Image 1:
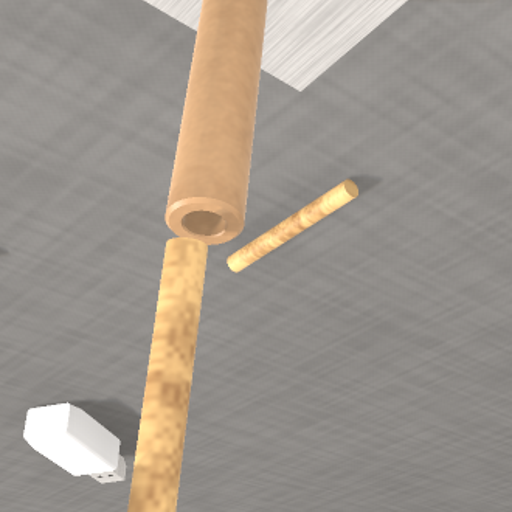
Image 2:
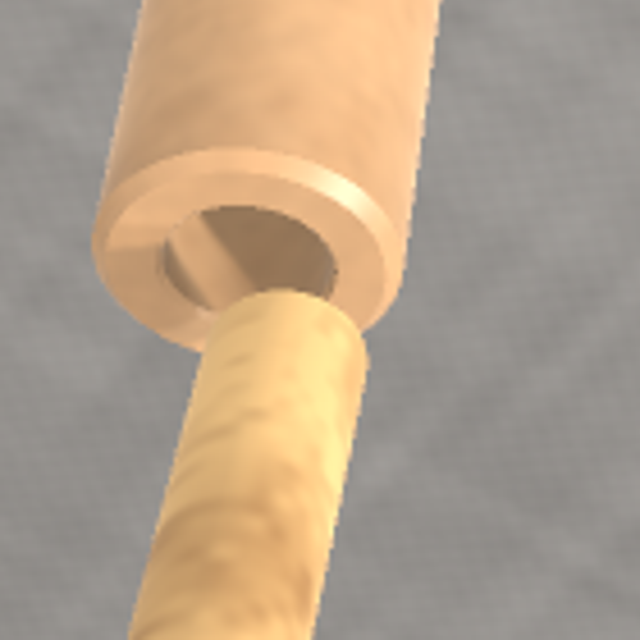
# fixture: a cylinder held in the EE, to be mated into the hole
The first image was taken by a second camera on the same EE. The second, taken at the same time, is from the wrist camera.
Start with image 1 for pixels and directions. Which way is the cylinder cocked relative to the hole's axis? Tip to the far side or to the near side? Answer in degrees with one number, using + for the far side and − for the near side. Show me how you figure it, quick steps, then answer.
If it were straight, the cylinder would be seen about 56° from end-on
It's seen about 69° from end-on
Its back end leans 69 - 56 = 13° to the far side, so its tip points to the near side
Answer: -13
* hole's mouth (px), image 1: (204, 224)
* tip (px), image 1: (187, 245)
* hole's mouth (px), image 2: (245, 268)
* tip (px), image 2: (285, 358)
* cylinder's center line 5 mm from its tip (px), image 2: (255, 489)
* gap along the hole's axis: 2.8 mm
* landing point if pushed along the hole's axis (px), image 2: (299, 271)
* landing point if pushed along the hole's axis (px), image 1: (190, 222)
